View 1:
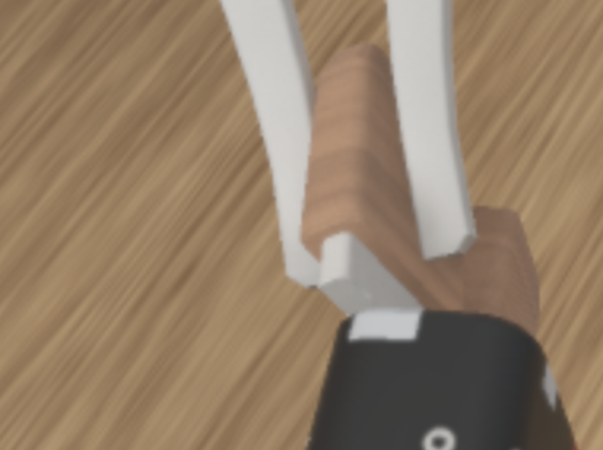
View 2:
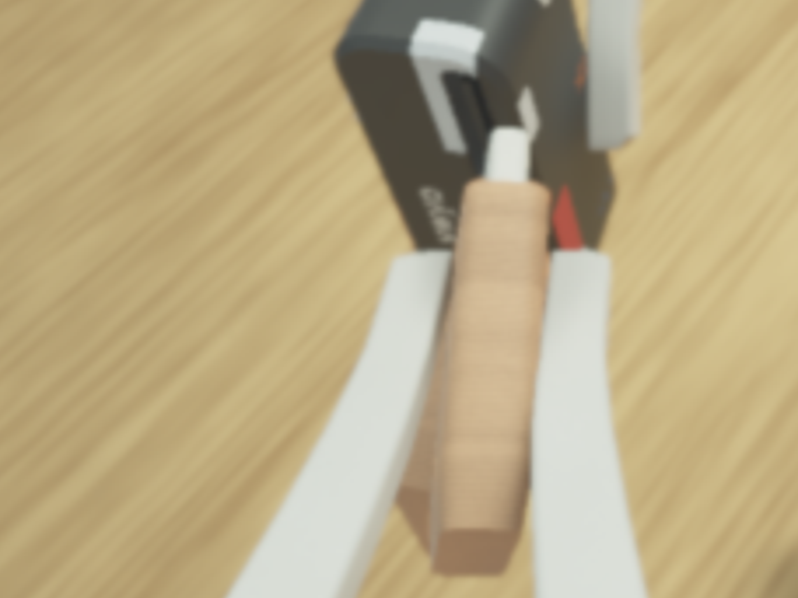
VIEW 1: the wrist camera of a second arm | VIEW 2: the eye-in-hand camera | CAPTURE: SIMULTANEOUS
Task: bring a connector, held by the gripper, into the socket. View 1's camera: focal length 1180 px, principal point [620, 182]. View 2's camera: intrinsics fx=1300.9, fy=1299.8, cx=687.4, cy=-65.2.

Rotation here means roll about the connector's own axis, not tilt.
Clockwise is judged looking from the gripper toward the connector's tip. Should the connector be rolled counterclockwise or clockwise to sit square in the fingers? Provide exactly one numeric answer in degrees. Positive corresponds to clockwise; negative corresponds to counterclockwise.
-11
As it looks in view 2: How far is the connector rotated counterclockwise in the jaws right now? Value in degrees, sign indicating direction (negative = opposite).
-11
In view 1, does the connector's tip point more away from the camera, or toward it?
toward
